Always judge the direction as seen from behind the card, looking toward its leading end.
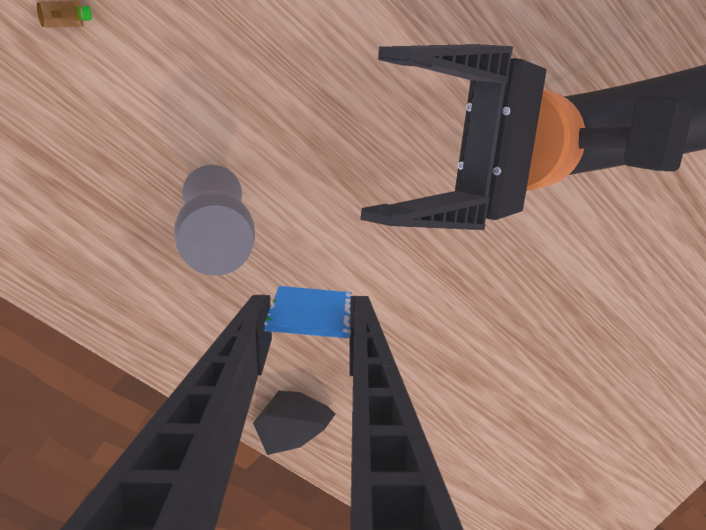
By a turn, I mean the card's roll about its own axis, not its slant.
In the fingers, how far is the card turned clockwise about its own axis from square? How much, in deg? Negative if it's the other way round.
+5
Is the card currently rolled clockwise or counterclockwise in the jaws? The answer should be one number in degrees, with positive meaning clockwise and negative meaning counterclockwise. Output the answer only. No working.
+5
